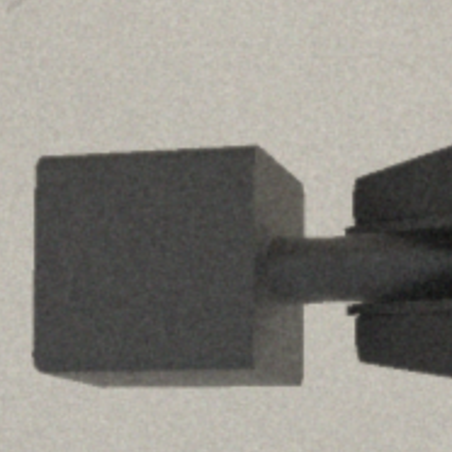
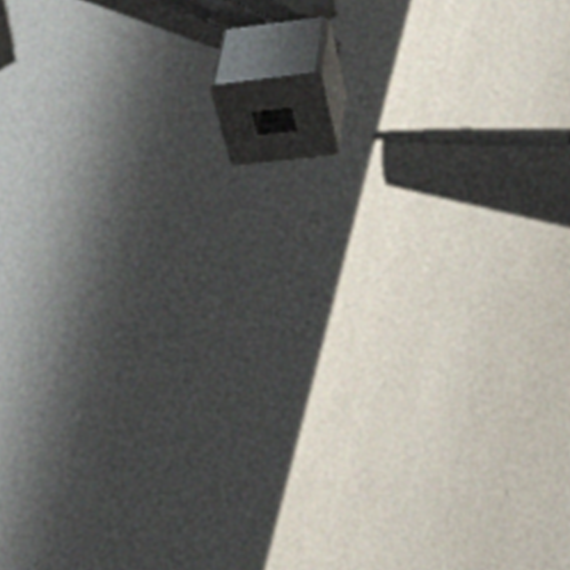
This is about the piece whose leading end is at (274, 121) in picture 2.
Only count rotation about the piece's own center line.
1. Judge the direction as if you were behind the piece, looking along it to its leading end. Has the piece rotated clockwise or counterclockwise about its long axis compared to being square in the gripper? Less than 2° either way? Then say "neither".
Clockwise

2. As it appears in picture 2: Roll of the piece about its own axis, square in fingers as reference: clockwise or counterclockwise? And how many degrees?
Counterclockwise, 6°

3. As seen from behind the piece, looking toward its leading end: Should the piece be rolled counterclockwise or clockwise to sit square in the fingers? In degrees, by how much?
Counterclockwise, 6°

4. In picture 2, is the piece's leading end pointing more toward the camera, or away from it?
Toward
